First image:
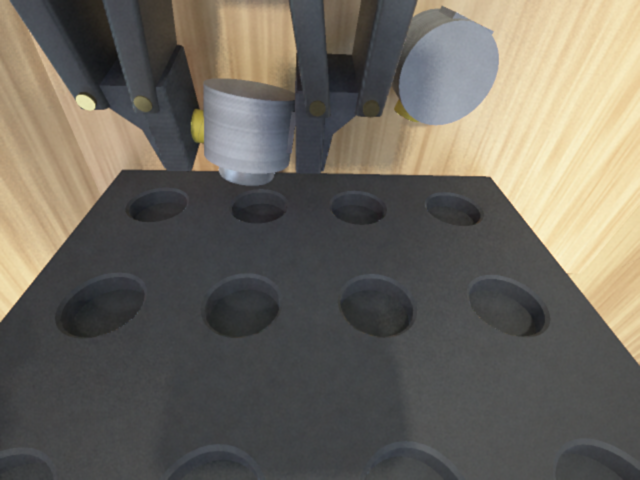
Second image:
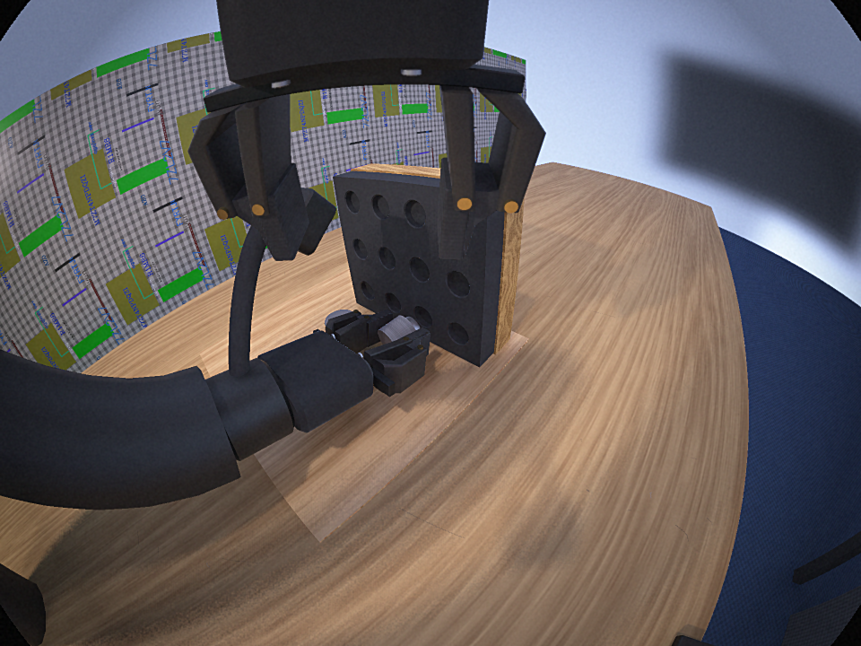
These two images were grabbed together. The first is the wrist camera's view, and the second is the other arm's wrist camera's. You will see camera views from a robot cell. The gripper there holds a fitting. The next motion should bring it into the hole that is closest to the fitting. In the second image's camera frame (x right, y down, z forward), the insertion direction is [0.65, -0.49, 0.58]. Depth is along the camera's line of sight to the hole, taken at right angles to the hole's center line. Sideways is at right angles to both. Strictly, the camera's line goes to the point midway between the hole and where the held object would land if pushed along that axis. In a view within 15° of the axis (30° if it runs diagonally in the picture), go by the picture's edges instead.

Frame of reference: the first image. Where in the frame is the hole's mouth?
(259, 205)
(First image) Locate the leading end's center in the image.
(246, 174)
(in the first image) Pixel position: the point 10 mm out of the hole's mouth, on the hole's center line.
(257, 184)
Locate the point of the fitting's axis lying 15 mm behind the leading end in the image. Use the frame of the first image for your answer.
(249, 134)
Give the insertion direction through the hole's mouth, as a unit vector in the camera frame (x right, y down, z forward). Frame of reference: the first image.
[-0.04, 0.75, 0.66]
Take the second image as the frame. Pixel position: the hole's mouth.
(422, 317)
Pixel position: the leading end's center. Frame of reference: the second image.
(414, 325)
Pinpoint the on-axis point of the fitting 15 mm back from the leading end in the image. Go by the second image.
(401, 334)
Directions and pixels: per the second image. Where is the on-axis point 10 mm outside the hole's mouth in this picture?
(415, 322)
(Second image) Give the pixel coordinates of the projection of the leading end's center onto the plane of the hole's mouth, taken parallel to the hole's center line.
(425, 317)
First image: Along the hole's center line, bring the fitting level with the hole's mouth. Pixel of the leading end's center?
(250, 207)
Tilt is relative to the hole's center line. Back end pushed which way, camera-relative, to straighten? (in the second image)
Toward the camera.
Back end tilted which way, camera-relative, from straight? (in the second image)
Away from the camera.
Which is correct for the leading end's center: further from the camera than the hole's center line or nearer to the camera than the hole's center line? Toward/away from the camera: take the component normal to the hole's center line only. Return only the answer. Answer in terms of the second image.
nearer
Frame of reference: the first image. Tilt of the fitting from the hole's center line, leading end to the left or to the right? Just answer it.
left
